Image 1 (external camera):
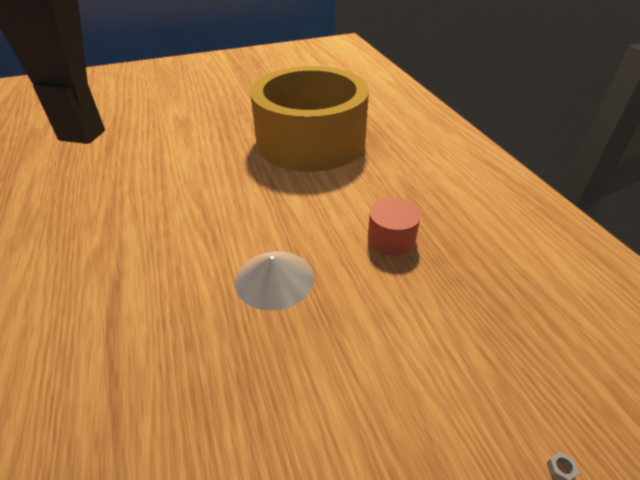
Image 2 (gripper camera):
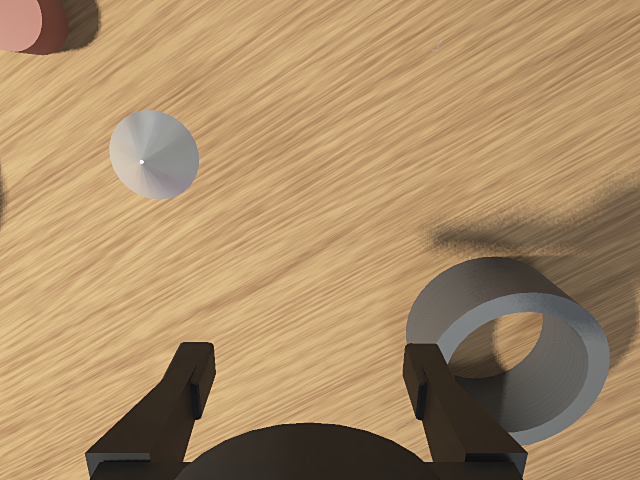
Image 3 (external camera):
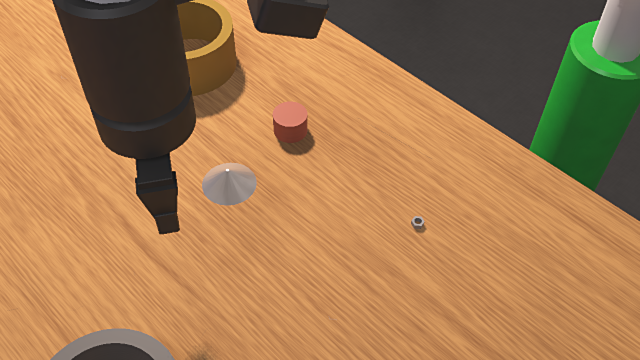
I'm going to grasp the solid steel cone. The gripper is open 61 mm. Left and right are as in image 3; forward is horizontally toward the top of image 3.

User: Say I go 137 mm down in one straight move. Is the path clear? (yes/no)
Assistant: no
